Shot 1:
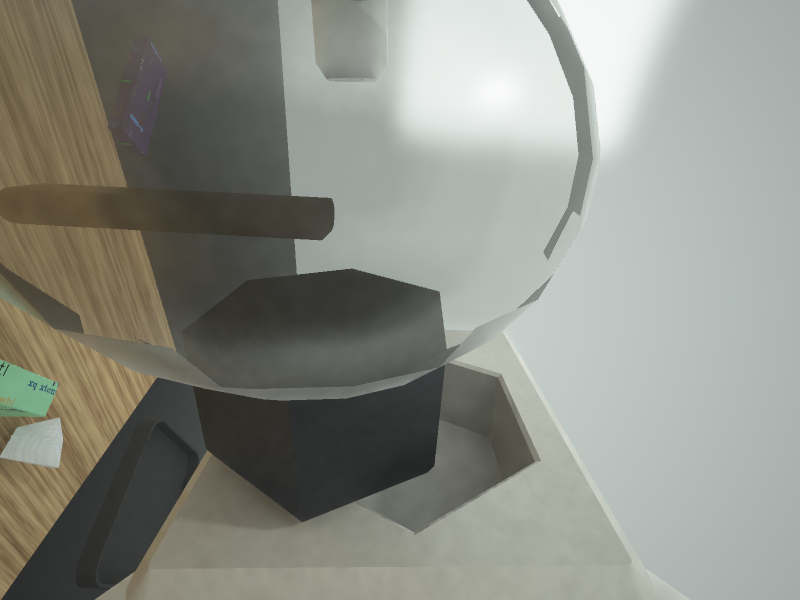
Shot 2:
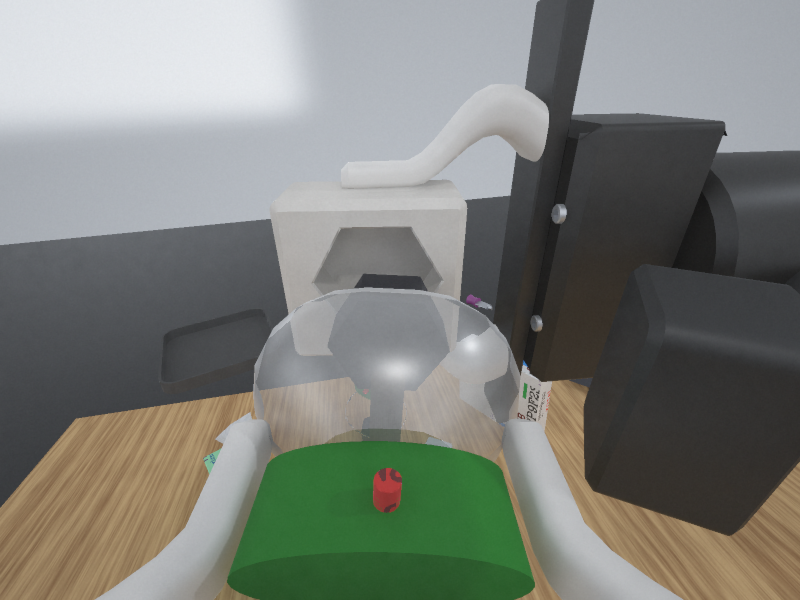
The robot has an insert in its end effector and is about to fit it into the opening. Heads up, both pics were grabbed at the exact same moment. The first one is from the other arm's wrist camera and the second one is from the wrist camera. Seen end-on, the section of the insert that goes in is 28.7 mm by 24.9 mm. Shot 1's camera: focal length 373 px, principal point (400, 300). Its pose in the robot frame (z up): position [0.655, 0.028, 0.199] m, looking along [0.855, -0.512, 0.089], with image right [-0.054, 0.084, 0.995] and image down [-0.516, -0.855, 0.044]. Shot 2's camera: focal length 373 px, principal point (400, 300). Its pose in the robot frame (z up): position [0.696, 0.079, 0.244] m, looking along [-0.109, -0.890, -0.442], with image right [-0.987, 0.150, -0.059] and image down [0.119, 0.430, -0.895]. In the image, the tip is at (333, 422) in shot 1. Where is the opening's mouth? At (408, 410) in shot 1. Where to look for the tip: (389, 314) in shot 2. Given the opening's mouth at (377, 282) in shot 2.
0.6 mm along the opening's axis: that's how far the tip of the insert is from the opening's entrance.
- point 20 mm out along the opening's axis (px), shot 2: (374, 325)
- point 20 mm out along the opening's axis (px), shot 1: (412, 270)
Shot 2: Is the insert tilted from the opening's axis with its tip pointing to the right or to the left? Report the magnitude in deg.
right, 0.6°
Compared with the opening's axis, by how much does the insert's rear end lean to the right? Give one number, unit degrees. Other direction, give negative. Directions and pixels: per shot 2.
-0.6
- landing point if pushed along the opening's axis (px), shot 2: (389, 313)
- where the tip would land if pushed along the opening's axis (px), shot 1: (334, 425)
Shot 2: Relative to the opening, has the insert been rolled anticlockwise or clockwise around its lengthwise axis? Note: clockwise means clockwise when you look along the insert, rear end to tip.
clockwise
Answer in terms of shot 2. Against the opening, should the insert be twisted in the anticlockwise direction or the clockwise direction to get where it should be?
anticlockwise
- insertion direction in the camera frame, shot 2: [-0.02, -0.50, 0.87]
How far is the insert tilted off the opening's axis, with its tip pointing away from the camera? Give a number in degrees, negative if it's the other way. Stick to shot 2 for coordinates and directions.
1.6
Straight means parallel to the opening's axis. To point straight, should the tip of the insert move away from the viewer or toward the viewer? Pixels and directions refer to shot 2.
toward
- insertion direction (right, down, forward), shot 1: [-0.01, 0.92, 0.40]
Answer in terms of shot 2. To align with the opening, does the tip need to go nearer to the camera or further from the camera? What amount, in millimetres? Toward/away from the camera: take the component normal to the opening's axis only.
nearer, 9.4 mm
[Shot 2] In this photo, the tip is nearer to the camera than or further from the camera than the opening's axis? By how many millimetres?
further, 9.4 mm
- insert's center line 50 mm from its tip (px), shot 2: (385, 480)
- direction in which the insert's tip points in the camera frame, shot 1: [-0.04, 0.92, 0.39]
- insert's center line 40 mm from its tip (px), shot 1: (321, 50)
